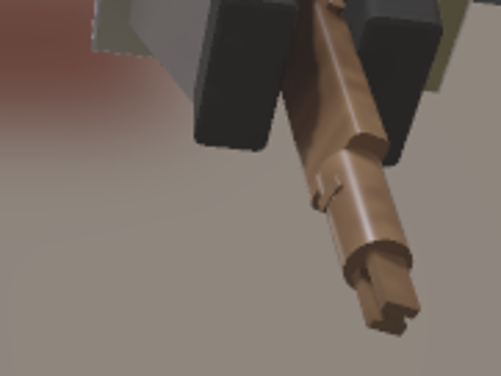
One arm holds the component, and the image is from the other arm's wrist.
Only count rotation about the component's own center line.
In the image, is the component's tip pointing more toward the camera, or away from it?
Toward
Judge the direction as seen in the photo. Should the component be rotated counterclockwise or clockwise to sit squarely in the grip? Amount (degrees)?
17° counterclockwise
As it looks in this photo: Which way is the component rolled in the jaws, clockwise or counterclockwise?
Clockwise
